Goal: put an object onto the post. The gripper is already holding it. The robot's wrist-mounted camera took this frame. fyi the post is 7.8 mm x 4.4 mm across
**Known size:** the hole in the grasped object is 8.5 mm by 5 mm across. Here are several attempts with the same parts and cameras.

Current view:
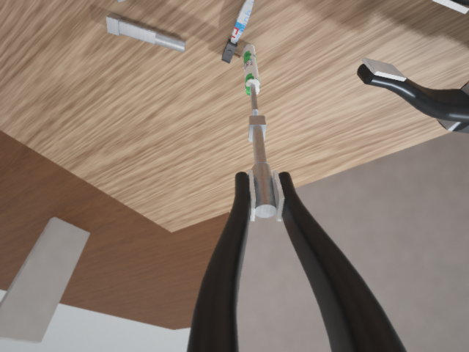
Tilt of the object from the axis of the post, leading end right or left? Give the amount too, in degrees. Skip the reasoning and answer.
0°
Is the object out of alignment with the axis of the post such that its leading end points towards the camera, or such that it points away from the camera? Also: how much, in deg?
0°
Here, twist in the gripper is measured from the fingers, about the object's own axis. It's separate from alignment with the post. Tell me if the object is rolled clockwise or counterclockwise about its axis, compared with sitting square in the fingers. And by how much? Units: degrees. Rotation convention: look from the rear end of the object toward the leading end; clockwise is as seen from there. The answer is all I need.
0°
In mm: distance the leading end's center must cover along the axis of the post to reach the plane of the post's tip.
12.0 mm

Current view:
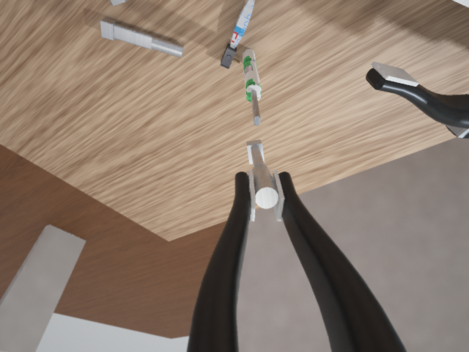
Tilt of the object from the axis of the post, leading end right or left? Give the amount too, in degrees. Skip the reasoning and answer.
Left, 3°
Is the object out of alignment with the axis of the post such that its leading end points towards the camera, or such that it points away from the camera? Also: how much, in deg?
Away, 22°
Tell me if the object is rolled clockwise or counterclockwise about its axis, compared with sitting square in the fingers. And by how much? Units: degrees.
Counterclockwise, 9°
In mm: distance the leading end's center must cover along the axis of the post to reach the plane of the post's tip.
3.0 mm

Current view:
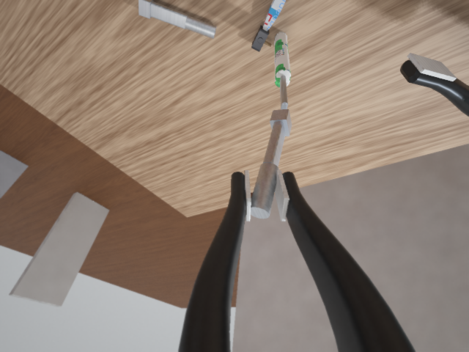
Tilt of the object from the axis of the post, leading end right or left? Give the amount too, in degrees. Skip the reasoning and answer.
Right, 11°
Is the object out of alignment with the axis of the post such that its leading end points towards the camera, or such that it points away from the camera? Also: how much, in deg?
Towards, 3°
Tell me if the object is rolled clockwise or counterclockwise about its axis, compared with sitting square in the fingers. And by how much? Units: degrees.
Counterclockwise, 19°
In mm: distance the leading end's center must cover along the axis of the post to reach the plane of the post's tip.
13.1 mm
